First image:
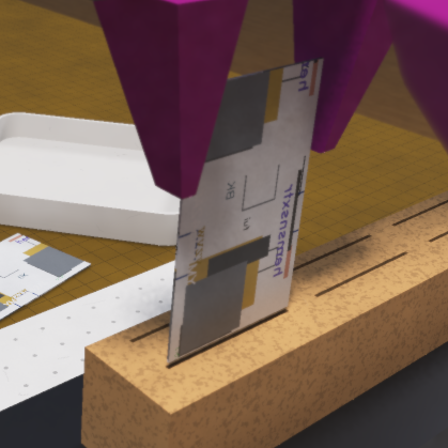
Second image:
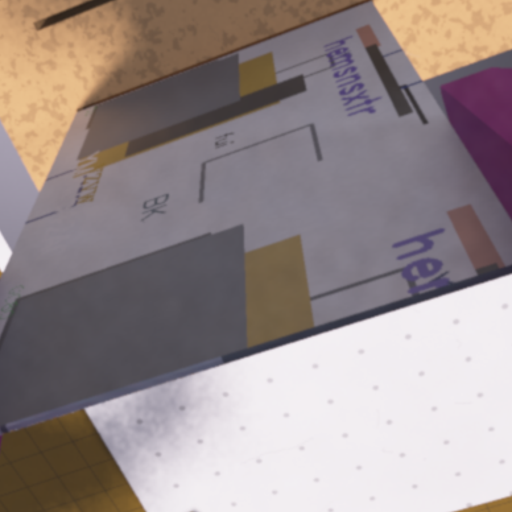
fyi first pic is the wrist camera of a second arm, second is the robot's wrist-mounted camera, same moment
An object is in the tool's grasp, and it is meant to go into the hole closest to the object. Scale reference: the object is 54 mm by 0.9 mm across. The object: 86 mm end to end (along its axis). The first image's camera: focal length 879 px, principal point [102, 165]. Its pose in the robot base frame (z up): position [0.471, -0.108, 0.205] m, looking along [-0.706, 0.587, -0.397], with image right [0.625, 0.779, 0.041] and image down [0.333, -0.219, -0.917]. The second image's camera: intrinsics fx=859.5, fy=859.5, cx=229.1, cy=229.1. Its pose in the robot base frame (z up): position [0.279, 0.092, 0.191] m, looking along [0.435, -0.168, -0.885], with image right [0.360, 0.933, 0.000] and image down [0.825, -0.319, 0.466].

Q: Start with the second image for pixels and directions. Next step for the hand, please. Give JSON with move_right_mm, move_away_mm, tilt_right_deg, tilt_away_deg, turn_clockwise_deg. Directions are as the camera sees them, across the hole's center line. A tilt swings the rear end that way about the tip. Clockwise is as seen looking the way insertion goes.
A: {"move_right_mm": 0.1, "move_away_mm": 0.2, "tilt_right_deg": 0, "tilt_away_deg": 0, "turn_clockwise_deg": 0}

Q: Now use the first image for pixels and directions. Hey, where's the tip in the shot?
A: [230, 332]

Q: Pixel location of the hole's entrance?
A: [230, 337]

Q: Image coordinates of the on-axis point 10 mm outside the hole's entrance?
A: [233, 310]

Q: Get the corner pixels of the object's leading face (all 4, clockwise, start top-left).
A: [169, 360], [282, 306], [284, 307], [172, 361]

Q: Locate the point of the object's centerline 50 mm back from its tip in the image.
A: [247, 189]

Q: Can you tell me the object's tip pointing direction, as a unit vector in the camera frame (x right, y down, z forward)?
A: [-0.04, 0.92, 0.40]

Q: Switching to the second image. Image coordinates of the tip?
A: [220, 60]

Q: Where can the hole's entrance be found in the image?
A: [220, 59]

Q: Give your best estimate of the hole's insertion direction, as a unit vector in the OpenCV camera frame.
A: [0.00, -0.47, 0.88]

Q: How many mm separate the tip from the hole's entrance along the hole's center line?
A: 2 mm

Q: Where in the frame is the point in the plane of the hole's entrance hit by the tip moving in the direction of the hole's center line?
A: [220, 57]

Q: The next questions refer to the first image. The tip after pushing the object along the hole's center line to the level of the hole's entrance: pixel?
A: [230, 336]
